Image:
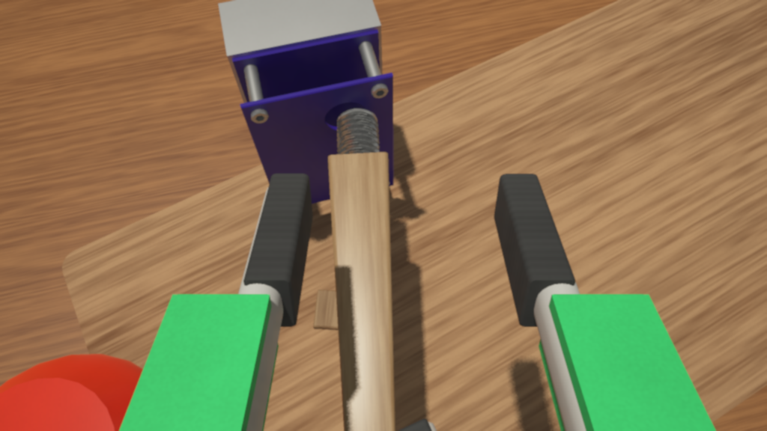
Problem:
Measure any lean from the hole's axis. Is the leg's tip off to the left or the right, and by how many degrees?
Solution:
The right, 11.0°

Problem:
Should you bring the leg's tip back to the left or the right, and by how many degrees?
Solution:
The left, 11.0°

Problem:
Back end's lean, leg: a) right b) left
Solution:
b

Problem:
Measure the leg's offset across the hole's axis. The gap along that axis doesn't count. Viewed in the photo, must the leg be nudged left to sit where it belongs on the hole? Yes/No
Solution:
Yes
